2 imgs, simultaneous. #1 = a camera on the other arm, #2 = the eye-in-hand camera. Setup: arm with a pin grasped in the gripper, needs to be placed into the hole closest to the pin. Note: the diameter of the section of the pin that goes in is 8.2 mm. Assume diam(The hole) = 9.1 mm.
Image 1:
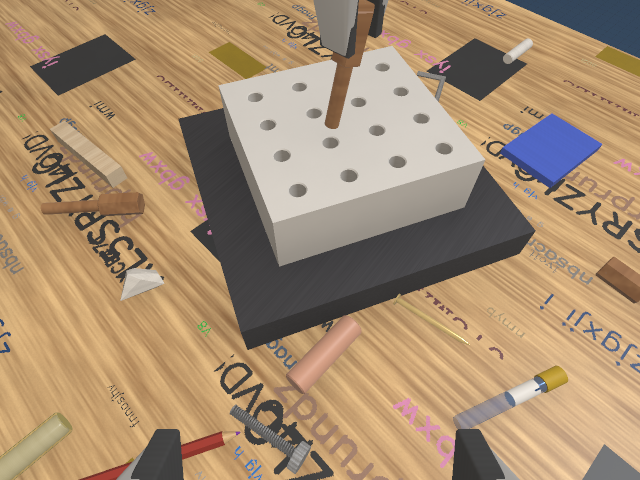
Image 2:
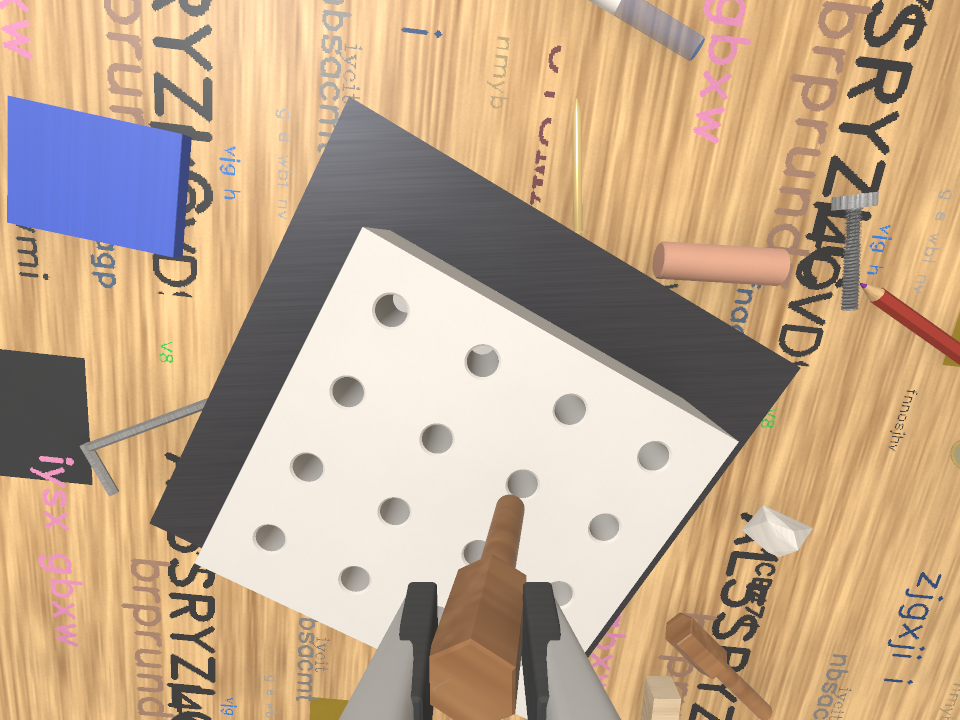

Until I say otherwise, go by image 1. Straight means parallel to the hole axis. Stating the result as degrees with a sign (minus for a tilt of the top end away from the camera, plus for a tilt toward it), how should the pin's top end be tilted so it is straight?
+4°

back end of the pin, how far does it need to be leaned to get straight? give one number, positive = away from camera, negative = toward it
-4°

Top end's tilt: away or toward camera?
away

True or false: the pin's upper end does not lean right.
false

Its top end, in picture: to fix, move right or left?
left

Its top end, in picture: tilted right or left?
right

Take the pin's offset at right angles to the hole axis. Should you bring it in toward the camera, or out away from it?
In toward the camera

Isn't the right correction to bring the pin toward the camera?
Yes

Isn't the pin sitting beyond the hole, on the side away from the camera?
Yes
